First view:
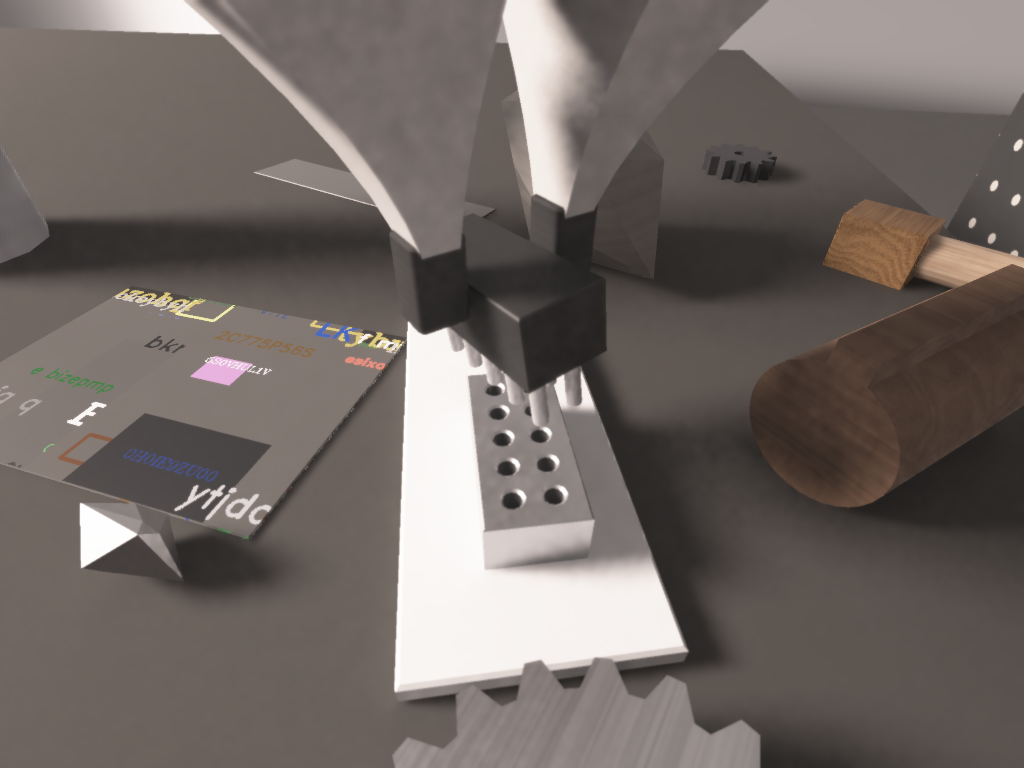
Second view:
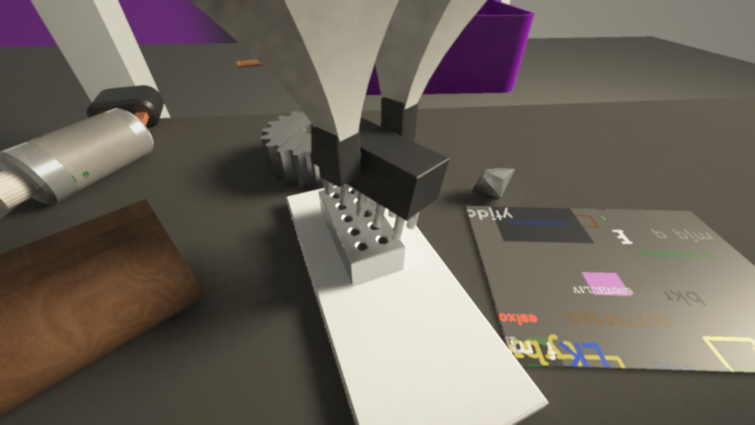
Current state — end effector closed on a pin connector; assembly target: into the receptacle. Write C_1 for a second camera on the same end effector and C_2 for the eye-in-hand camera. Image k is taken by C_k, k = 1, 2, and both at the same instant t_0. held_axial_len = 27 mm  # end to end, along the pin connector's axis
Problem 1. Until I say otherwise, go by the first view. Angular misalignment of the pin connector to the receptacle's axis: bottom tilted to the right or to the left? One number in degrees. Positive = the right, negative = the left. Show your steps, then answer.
Bottom at (511, 372)
20 mm back along its center line: (497, 289)
If it were straight, that would be at (511, 288)
The difference has a component of 14.1 px to the left
At about 5.33 px/mm, that's 14.1 / 5.33 = 2.6 mm
Its top leans asin(2.6 / 20) = 7° that way, so its bottom points to the right
=> 7

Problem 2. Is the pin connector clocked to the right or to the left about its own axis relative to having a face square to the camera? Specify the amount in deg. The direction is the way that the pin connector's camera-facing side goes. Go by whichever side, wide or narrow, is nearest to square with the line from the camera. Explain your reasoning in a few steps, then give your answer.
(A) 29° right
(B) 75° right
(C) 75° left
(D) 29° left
Across its bottom, its midline runs from (489, 383) to (532, 361)
Square to the camera, that would run from (485, 376) to (536, 367)
So it's rolled about 29° to the right
=> A

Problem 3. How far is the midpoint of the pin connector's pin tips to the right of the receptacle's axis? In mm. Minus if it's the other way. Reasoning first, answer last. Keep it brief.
Bottom at (511, 372), receptacle at (521, 436)
Gap along the axis ≈ 10.3 mm
Pushed straight in, it lands at (510, 407)
Its miss has a component of 10.8 px to the left
Scale that way ≈ 4.59 px/mm
Offset = 10.8 / 4.59 = 2.4 mm
=> -2.4

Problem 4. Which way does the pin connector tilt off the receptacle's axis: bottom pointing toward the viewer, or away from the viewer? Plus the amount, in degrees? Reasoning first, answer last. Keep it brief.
Bottom at (511, 372)
20 mm back along its center line: (497, 289)
If it were straight, that would be at (511, 288)
The difference has a component of 0.1 px toward the viewer
At about 2.69 px/mm, that's 0.1 / 2.69 = 0.0 mm
Its top leans asin(0.0 / 20) = 0° that way
=> 0°

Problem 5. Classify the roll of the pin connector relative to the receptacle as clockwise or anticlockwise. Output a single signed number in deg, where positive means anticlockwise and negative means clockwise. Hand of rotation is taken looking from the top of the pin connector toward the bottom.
27

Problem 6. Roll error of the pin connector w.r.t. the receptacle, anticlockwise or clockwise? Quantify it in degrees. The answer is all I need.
27° anticlockwise

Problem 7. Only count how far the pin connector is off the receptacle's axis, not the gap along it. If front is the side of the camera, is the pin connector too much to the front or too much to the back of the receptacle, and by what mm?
Too much to the back, 8.8 mm.

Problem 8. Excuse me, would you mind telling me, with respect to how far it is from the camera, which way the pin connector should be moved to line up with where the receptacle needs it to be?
Nearer the camera
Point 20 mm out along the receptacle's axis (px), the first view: (523, 361)
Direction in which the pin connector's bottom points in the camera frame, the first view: [0.13, 0.76, 0.64]
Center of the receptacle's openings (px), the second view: (357, 215)
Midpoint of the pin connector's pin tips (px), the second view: (367, 208)
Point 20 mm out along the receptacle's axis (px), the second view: (355, 173)
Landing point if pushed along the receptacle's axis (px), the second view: (368, 229)
